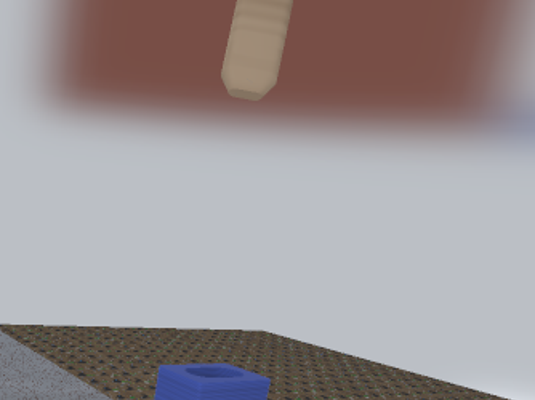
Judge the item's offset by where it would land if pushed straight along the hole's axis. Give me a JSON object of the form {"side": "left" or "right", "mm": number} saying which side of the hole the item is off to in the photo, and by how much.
{"side": "left", "mm": 4.0}
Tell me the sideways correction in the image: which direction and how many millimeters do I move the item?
Right, 4.0 mm
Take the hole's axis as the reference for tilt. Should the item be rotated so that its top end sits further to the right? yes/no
no
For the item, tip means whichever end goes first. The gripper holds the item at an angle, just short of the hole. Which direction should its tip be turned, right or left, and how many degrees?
Right, 2.1 degrees
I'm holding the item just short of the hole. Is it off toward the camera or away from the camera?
It's off toward the camera.
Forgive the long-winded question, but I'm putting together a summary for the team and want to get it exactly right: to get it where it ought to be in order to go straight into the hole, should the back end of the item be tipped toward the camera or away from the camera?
Toward
